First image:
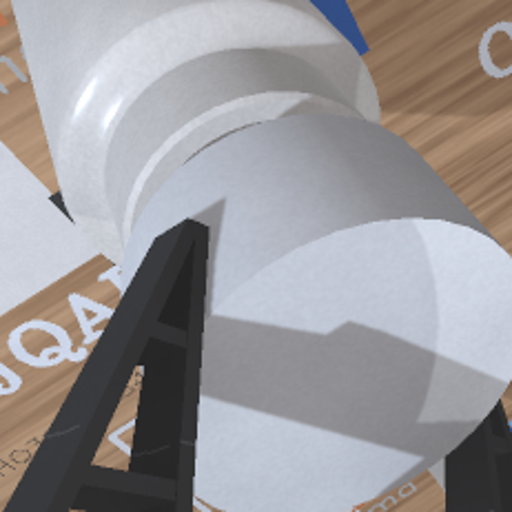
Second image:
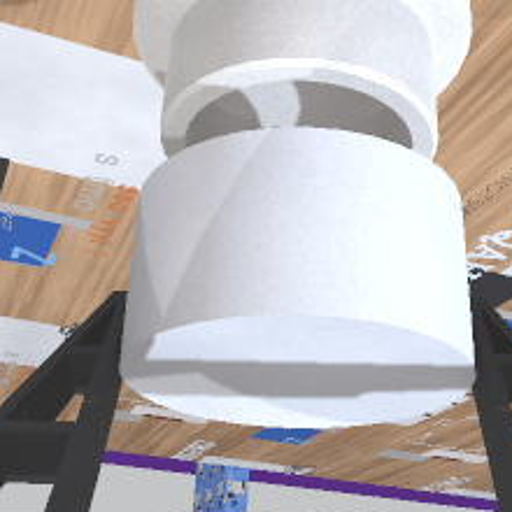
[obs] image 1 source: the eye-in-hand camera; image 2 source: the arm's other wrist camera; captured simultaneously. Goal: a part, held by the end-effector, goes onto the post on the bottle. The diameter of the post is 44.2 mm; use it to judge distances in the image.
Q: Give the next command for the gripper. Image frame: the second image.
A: It's lined up and straight, so slide it straight on.
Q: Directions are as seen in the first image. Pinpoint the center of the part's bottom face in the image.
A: (293,263)
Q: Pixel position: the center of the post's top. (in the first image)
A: (269,222)
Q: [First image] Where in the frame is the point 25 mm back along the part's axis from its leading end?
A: (357,376)
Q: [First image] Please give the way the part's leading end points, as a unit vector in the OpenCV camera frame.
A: [-0.43, -0.55, 0.71]
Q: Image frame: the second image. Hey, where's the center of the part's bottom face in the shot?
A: (299,216)
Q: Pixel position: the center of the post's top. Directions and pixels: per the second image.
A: (298,150)
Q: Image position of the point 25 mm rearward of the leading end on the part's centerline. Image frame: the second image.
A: (296,372)
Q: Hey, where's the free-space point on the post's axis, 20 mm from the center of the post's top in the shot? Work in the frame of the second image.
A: (295,263)
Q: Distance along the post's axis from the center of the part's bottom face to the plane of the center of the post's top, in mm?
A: 12 mm
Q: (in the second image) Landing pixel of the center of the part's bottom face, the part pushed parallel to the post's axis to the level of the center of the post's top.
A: (301,151)
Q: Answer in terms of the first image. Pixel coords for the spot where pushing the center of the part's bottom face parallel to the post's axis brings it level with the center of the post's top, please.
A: (268,220)
